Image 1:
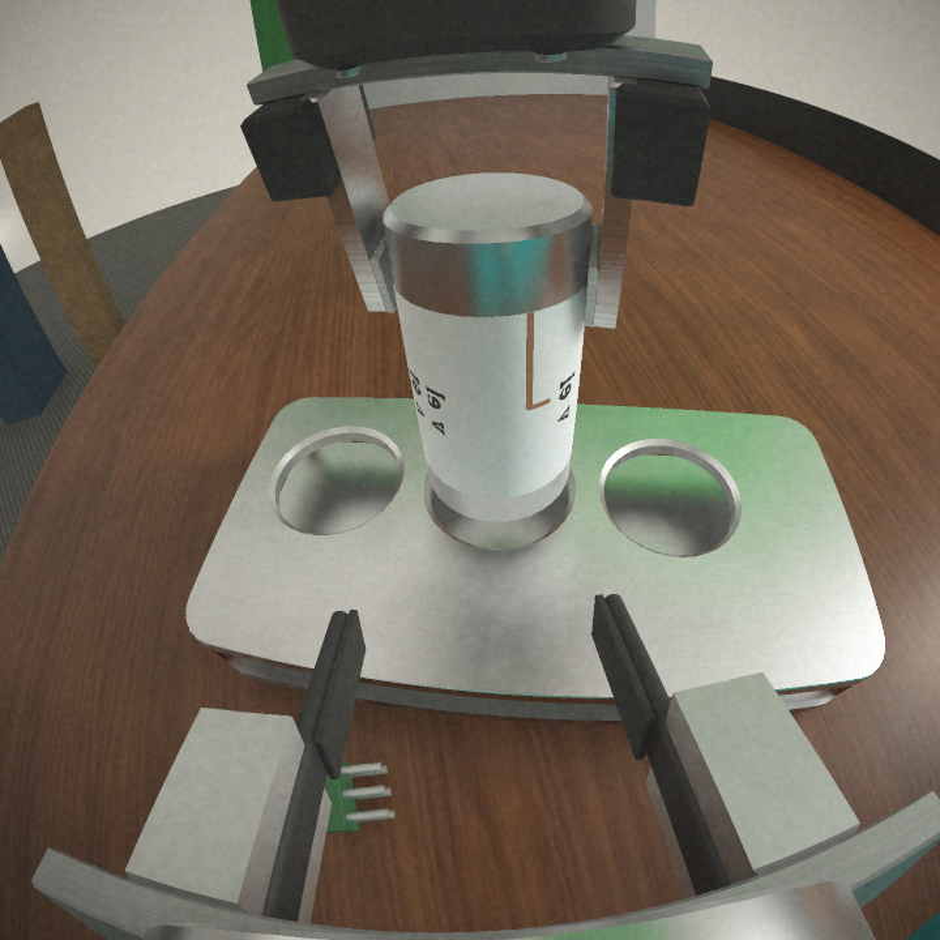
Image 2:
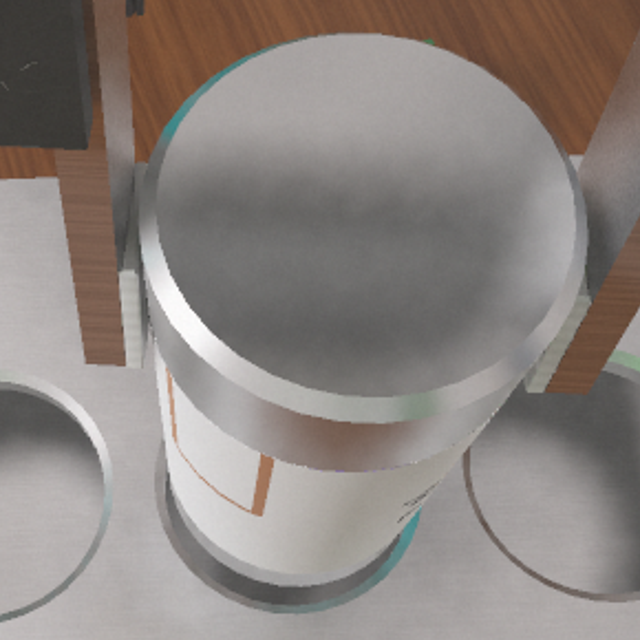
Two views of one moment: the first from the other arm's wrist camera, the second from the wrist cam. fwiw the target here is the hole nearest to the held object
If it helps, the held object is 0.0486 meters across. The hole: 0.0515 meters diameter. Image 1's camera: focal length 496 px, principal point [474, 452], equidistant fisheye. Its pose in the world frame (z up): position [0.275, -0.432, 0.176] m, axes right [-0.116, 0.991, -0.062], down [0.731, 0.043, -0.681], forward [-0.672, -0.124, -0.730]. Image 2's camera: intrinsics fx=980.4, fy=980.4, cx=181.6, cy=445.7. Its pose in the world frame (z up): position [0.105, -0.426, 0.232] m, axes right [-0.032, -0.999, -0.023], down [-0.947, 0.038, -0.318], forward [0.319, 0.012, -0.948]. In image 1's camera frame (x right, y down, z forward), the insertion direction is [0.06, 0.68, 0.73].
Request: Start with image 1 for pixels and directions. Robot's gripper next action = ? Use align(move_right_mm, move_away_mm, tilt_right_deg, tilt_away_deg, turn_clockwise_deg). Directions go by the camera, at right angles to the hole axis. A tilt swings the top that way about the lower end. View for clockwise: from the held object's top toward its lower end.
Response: align(0.0, 0.0, 0, 0, 0)
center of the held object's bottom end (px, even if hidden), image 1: [498, 467]
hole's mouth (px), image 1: [499, 485]
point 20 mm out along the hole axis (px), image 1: [498, 447]
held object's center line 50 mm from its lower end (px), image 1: [494, 349]
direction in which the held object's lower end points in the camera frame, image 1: [0.06, 0.68, 0.73]
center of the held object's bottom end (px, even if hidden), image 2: [291, 466]
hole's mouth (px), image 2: [287, 480]
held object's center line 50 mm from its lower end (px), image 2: [319, 366]
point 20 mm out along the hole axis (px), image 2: [296, 449]
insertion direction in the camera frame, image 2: [0.02, 0.32, 0.95]
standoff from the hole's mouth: 9.5 mm
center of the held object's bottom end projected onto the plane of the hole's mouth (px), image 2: [287, 480]
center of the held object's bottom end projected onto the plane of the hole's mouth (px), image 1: [499, 485]
